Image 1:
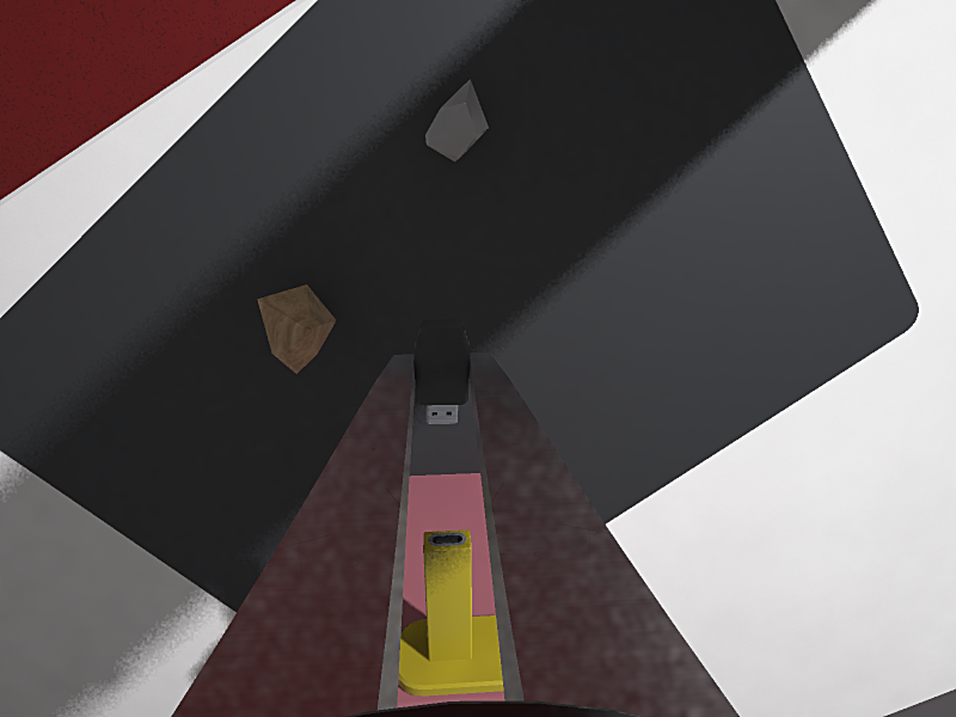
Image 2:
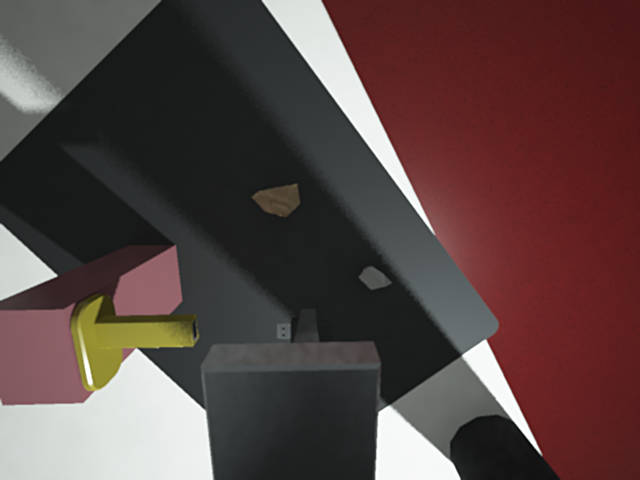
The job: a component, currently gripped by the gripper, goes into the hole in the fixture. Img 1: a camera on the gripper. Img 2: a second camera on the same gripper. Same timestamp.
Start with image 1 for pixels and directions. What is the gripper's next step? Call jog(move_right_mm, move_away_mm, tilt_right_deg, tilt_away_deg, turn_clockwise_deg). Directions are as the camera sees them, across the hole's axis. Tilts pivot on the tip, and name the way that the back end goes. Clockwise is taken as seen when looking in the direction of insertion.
jog(0.6, 3.0, -2, 3, 0)

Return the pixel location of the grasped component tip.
[441, 421]

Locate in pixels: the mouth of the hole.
[447, 539]

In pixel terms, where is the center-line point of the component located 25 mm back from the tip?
[442, 334]

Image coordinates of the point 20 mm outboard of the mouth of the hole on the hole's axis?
[445, 484]

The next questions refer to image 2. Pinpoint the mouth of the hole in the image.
[194, 330]

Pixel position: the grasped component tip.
[277, 330]

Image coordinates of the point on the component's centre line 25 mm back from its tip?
[327, 332]

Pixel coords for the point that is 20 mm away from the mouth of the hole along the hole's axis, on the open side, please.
[234, 329]

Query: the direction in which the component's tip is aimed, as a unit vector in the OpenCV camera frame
[-1.00, -0.03, 0.02]

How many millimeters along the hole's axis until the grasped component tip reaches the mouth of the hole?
42.1 mm

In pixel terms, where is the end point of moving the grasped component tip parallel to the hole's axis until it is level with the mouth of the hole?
[192, 332]

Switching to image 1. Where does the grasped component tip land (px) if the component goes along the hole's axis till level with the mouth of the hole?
[445, 546]
